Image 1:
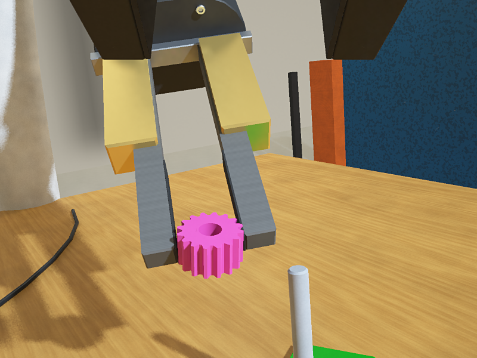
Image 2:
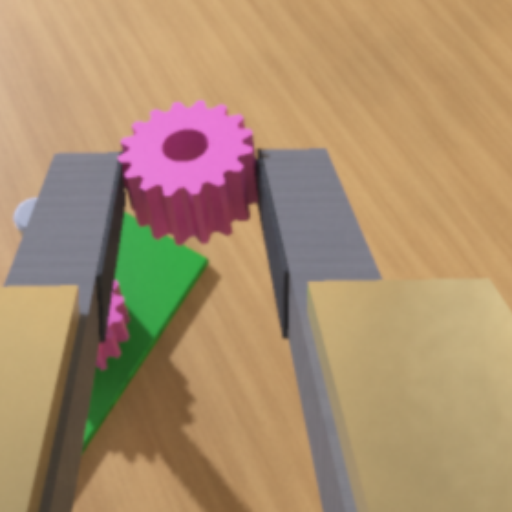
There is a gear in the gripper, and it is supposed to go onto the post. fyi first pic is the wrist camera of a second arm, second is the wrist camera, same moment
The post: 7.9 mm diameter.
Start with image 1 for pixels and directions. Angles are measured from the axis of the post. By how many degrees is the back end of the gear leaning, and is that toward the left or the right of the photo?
6.0°, toward the right.
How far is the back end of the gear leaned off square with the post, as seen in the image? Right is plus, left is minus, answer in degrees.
6.0°
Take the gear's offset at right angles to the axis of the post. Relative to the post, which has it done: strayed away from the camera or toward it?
toward
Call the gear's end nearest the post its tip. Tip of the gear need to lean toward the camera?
Yes
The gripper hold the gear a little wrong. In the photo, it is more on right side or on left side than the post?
Left side
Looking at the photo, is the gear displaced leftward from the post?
Yes
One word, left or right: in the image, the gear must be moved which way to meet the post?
right
